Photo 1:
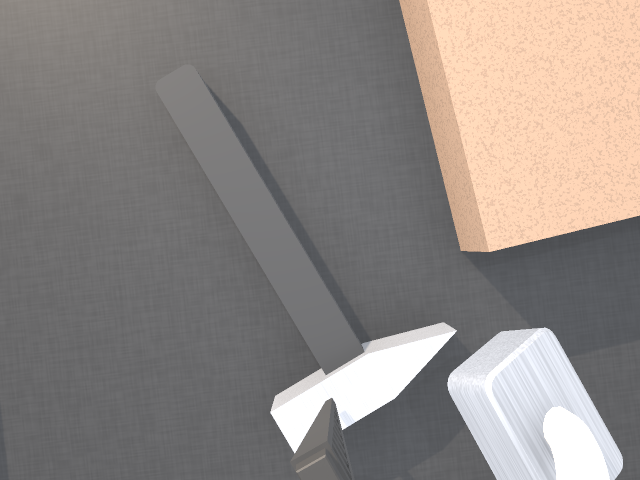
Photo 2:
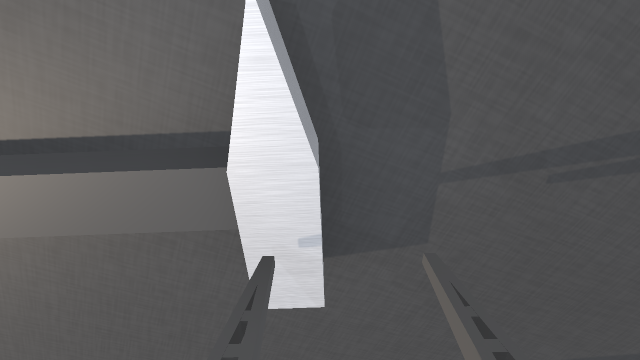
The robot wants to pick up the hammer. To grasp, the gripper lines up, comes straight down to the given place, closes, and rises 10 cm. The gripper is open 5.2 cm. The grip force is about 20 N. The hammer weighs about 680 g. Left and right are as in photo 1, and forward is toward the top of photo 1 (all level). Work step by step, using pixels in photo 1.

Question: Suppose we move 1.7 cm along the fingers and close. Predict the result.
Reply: Open fingertips: [331, 395] and [375, 473]
Their height above the table: 1.9 cm
Way in: a finger hits the hammer at [325, 396].
Answer: A finger hits the hammer on the way in.
